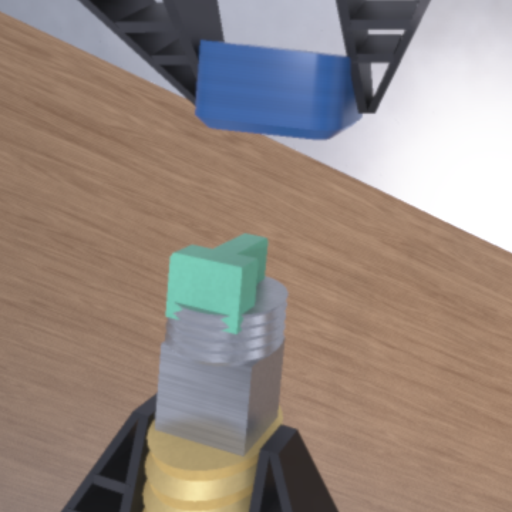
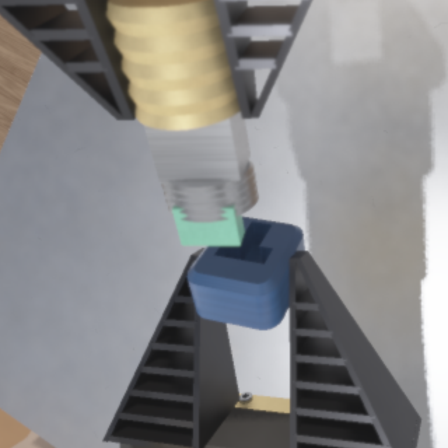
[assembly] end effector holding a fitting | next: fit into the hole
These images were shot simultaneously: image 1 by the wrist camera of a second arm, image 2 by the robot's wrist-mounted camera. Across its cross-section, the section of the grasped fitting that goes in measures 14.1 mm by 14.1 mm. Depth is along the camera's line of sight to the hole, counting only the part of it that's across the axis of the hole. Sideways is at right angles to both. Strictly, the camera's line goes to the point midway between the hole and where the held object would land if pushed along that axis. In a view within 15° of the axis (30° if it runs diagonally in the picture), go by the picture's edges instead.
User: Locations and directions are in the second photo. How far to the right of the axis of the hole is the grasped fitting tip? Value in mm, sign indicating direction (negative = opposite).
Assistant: -7.3
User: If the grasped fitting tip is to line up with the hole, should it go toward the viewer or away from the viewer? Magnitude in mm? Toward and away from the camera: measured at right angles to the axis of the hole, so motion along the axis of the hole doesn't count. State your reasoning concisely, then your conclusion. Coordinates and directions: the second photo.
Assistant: The second photo: tip at (219, 226), hole at (250, 240)
The first photo: tip at (233, 246), hole at (291, 124)
Let g be the gap along the axis, d the offset away from the second photo's camera, and s the offset to the right in the second photo
s ≈ -7.3 mm
In the second photo it looks 5.1 mm out along the axis: 0.75 g + 0.66 d + 0.02 s = 5.1
In the first photo it looks 23.1 mm out along the axis: 0.99 g - 0.09 d - 0.12 s = 23.1
Solving: g = 21.0 mm, d = -15.9 mm
Answer: 15.9 mm away
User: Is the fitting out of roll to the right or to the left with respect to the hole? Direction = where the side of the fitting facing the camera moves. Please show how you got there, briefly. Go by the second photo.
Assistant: Across its tip, its midline runs from (193, 226) to (246, 226)
Matched to the hole, that would run from (195, 222) to (244, 230)
So it's rolled about 13° to the right
Answer: Right
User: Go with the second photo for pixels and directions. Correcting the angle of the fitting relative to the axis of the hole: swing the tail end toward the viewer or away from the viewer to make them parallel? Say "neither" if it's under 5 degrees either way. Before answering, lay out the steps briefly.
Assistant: If it were straight, the fitting would be seen about 51° from end-on
It's seen about 51° from end-on
Its tail end leans 51 - 51 = 0°
Answer: neither
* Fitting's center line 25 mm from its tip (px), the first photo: (222, 376)
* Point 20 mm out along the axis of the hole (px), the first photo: (283, 214)
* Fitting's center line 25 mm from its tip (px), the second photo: (201, 141)
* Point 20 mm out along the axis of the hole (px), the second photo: (241, 187)
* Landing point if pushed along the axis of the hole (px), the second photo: (232, 286)
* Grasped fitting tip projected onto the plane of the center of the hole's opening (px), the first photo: (242, 134)
